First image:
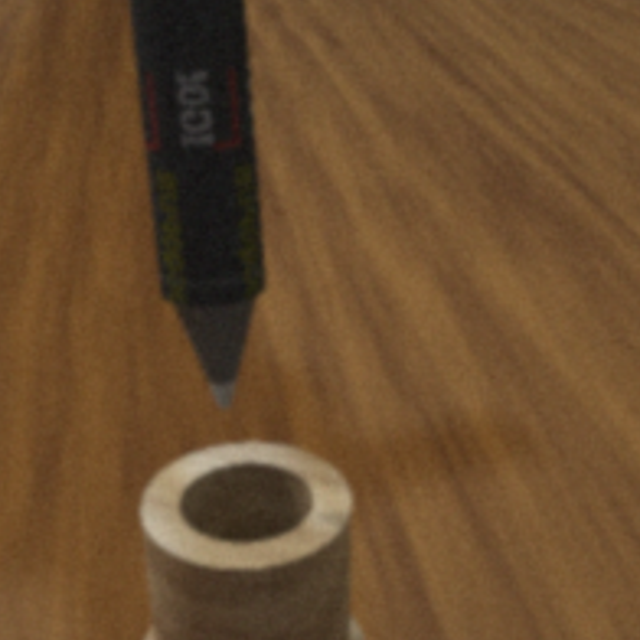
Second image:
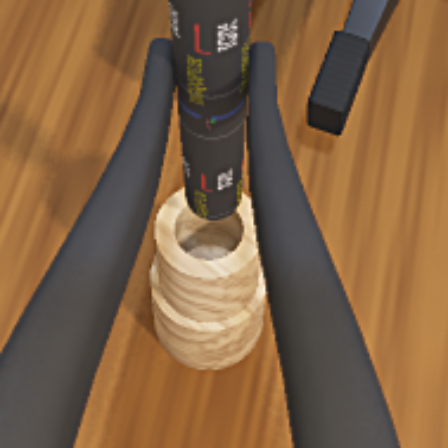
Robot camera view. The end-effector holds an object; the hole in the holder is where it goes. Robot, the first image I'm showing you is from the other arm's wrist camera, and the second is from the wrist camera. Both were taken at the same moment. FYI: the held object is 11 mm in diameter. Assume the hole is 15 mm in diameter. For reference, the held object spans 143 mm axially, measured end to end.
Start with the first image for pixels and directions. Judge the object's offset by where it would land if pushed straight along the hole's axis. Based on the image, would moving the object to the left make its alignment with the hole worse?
Yes
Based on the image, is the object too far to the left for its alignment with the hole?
Yes
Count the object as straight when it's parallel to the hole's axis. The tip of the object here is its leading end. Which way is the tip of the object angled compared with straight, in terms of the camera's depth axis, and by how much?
Toward the camera, 9°
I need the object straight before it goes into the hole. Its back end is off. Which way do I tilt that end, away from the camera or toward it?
Toward the camera.
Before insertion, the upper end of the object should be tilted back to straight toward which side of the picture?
Right
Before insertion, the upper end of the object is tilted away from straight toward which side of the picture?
Left
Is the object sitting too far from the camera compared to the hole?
Yes
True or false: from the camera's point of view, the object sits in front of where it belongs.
False
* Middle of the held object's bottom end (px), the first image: [225, 407]
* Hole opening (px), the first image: [246, 500]
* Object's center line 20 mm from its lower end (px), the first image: [208, 226]
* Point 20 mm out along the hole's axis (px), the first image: [239, 342]
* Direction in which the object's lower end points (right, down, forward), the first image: [0.05, 0.93, 0.36]
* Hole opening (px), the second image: [208, 228]
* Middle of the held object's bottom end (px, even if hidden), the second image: [214, 216]
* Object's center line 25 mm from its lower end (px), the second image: [213, 170]
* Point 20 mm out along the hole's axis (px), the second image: [209, 180]
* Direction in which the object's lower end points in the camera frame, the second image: [-0.02, 0.45, 0.89]
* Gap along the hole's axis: 11 mm
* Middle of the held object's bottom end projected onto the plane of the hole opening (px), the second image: [213, 241]
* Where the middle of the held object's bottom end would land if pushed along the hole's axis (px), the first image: [229, 487]
